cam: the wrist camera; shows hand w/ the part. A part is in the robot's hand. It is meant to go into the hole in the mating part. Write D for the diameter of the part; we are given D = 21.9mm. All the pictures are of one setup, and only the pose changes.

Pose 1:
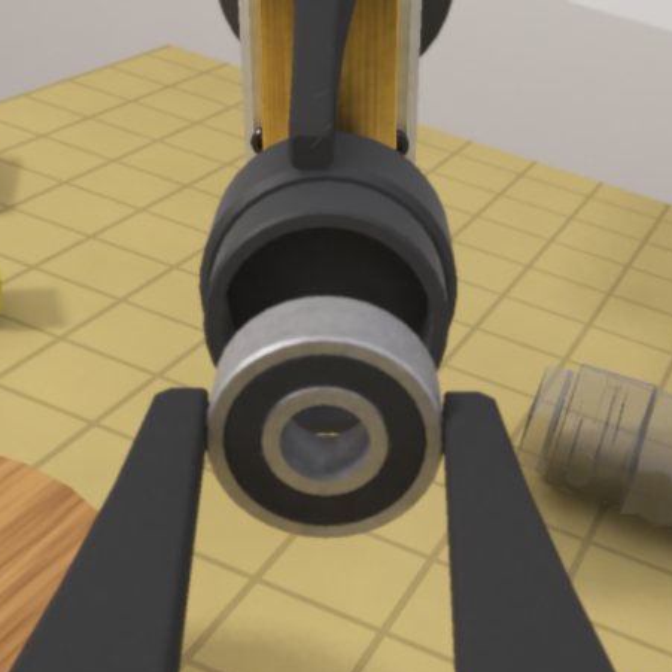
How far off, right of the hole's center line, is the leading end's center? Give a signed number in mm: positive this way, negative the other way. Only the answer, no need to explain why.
1
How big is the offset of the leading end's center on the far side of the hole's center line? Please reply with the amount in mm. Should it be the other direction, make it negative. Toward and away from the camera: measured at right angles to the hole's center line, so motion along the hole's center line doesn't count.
2
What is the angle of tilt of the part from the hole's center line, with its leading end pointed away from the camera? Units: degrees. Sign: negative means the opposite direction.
-3
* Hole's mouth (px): (326, 328)

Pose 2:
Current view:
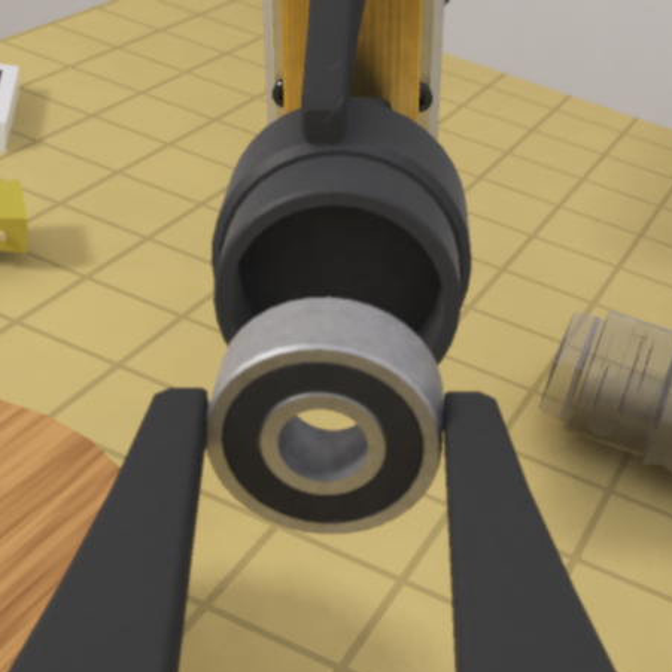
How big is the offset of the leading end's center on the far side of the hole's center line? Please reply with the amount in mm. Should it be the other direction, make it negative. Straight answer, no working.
3
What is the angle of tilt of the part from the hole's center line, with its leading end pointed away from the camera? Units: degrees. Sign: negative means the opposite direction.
-5
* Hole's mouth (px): (337, 306)

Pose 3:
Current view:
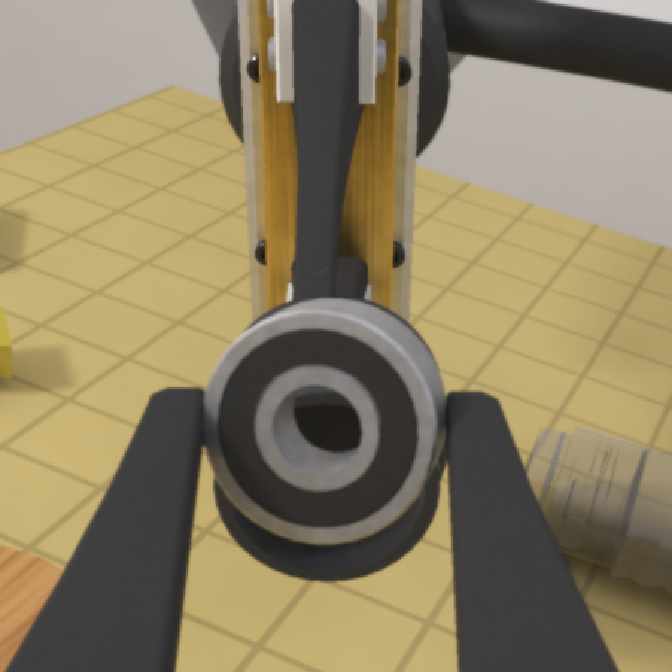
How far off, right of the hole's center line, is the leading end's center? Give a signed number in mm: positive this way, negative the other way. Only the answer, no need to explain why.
0
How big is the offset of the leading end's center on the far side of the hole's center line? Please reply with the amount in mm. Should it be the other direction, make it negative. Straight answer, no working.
-18
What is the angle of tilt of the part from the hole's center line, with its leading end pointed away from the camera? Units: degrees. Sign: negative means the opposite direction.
15
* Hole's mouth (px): (326, 490)
